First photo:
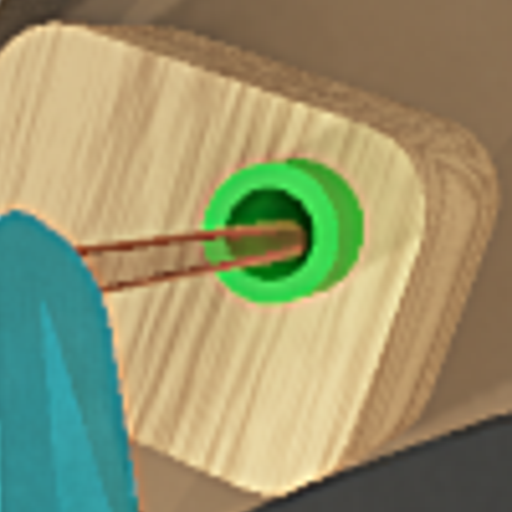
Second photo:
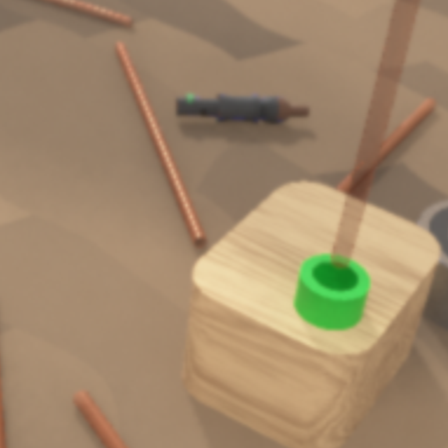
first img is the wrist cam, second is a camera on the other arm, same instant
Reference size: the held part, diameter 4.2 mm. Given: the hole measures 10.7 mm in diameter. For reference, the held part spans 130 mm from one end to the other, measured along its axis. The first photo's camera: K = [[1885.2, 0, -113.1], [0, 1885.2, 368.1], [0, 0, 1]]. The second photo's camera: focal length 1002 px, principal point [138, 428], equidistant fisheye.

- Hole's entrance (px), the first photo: [269, 234]
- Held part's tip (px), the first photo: [286, 239]
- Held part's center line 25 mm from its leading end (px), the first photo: [209, 251]
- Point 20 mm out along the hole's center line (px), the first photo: [200, 249]
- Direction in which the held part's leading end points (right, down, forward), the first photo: [0.48, -0.11, 0.87]
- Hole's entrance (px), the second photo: [335, 276]
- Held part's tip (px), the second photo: [339, 260]
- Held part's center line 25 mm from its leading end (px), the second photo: [365, 165]
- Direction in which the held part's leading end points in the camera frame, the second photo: [-0.07, 0.63, 0.78]
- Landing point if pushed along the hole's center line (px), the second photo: [333, 289]
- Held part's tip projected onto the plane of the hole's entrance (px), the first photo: [311, 234]
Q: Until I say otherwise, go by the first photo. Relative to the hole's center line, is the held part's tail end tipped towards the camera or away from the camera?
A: Towards
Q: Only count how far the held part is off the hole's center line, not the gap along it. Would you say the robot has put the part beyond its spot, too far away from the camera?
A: No
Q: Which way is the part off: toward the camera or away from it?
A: Toward the camera, 4.8 mm.
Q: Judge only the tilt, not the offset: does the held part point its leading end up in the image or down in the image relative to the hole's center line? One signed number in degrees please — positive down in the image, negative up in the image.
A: 1
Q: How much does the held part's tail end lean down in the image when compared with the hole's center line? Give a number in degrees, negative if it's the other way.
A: -1
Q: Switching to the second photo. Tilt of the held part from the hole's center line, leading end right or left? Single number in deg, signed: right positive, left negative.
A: -2
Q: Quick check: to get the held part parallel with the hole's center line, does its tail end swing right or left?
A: Left
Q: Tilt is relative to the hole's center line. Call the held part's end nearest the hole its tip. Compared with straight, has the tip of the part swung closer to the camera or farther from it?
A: farther
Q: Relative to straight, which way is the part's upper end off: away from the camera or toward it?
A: Its upper end is off toward the camera.
